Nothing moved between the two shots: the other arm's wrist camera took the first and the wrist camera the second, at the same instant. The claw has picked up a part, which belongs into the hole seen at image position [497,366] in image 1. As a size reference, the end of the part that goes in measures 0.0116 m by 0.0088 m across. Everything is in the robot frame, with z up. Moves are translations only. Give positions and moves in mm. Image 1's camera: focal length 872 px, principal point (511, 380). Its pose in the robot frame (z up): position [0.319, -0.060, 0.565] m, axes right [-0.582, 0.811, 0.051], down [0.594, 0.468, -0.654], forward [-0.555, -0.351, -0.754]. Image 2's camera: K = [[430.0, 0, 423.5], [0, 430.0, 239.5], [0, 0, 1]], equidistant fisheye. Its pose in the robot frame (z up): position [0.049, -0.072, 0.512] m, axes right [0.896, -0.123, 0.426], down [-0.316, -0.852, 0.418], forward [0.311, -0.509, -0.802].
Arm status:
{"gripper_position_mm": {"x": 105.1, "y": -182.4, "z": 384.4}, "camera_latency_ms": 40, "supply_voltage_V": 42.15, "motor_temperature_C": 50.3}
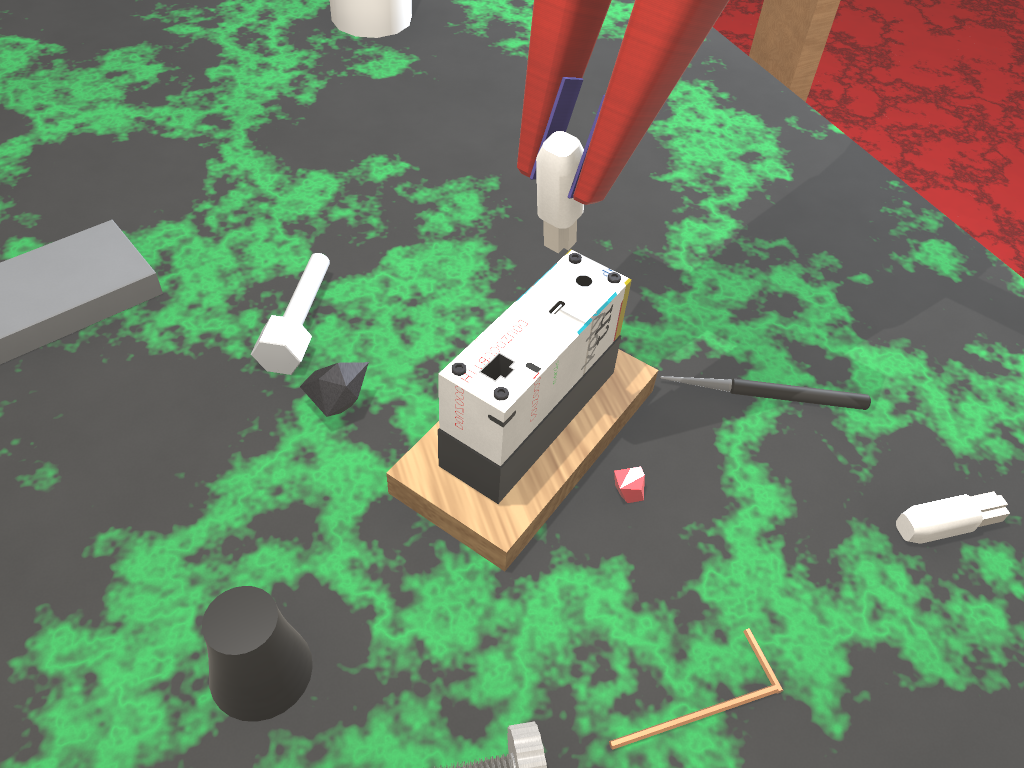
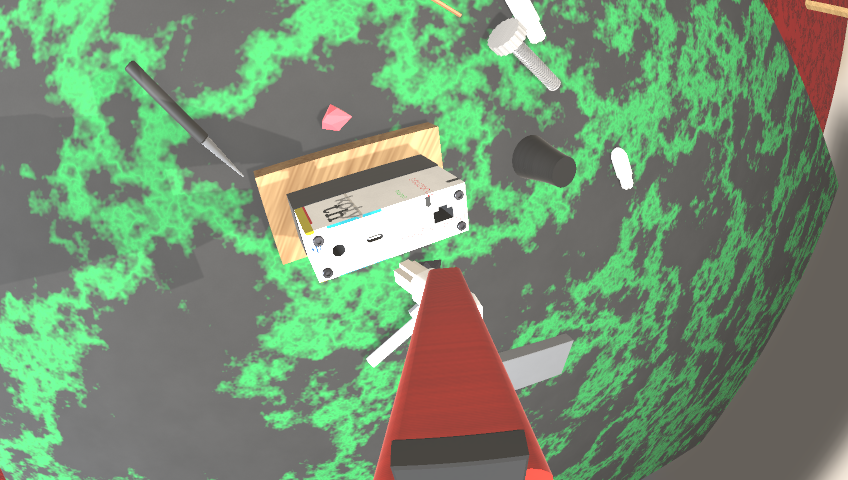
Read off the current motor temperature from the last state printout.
50.3 C

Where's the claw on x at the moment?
105.1 mm
